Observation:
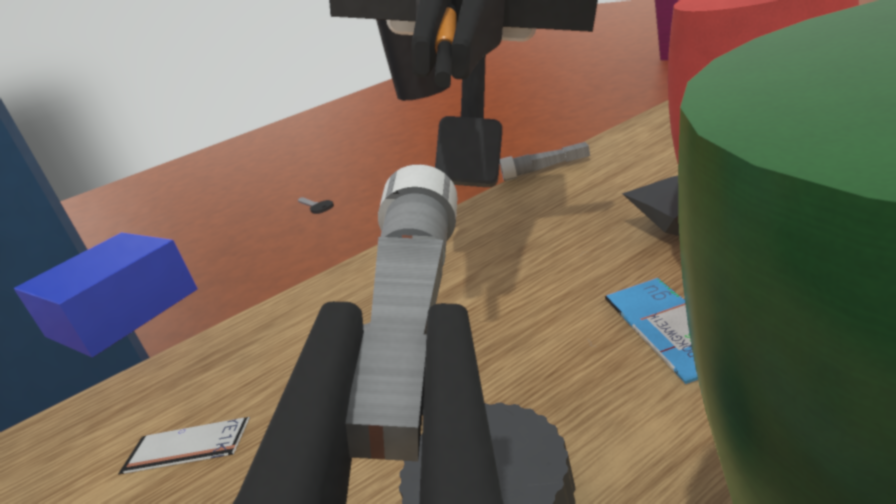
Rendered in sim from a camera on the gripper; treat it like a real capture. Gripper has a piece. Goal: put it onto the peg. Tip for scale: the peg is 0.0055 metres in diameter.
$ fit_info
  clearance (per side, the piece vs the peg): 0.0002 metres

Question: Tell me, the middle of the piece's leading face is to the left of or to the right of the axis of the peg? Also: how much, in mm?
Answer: 3 mm left

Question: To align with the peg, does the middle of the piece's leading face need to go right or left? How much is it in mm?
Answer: 3 mm right

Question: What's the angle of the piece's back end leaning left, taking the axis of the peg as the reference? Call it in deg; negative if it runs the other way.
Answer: 2
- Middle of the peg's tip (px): (442, 79)
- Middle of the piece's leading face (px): (420, 196)
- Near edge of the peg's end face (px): (443, 71)
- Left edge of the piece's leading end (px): (383, 192)
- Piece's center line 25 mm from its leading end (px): (410, 263)
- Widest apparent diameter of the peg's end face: 17 px
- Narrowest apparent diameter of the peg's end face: 16 px
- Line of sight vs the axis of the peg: 21 degrees
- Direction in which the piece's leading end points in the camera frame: [0.05, -0.58, 0.81]
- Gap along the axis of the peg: 75 mm
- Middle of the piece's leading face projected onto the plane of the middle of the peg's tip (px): (432, 77)
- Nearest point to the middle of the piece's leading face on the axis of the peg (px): (435, 199)
